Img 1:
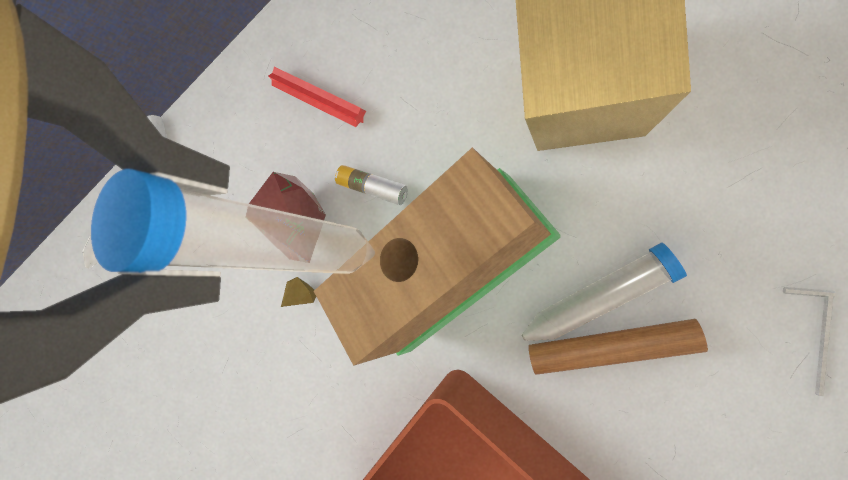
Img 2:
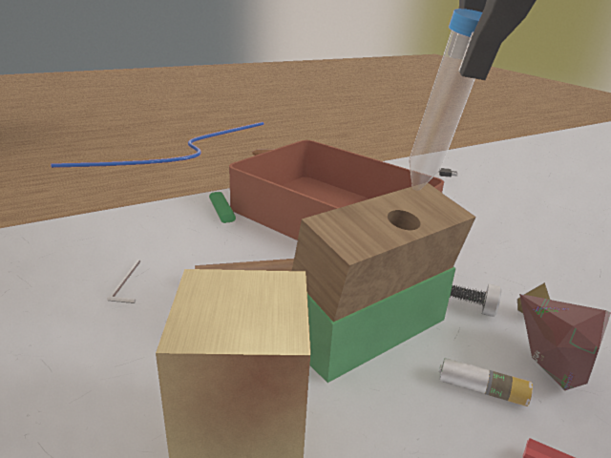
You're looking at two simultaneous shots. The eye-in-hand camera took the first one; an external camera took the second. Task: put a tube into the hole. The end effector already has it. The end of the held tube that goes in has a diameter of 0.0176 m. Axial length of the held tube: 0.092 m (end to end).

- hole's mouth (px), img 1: (398, 259)
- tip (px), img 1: (370, 253)
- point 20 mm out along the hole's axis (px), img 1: (374, 257)
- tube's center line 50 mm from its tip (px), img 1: (277, 240)
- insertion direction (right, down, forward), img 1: [0.44, 0.11, 0.89]
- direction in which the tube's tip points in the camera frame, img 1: [0.44, 0.11, 0.89]
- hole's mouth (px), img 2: (403, 219)
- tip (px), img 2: (416, 188)
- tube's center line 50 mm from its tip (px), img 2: (445, 104)
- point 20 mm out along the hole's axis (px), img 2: (413, 191)
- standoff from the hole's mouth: 23.1 mm
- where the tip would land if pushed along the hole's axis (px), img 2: (404, 221)
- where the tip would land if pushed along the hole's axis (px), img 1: (398, 256)

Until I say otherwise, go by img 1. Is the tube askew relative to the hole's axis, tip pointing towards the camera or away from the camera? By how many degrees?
0°
